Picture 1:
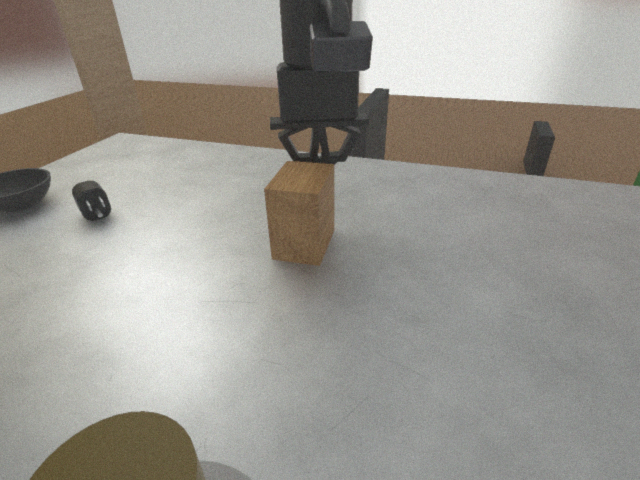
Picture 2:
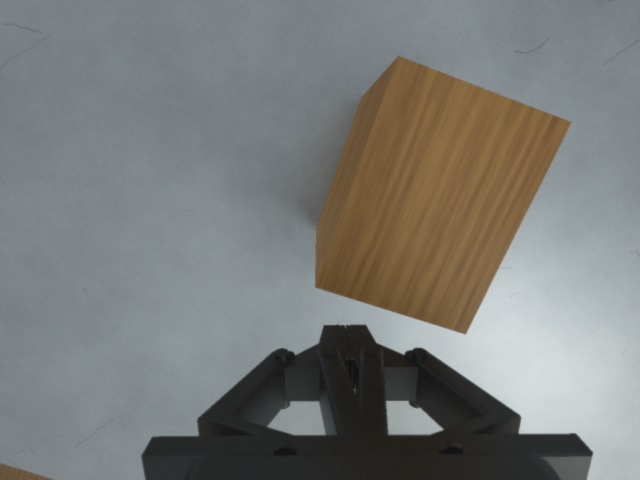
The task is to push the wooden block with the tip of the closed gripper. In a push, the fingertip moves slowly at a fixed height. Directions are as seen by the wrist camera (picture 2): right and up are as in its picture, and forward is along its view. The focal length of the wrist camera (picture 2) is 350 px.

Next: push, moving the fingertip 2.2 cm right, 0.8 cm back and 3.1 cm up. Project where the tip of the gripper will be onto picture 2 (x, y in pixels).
[407, 259]

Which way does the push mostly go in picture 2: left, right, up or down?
up

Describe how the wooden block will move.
It slides, and turns counterclockwise by about 20° (seen from above).

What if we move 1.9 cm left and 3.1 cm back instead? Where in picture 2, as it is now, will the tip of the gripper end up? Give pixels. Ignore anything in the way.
[287, 369]

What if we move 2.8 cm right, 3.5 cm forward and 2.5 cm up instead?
[397, 267]
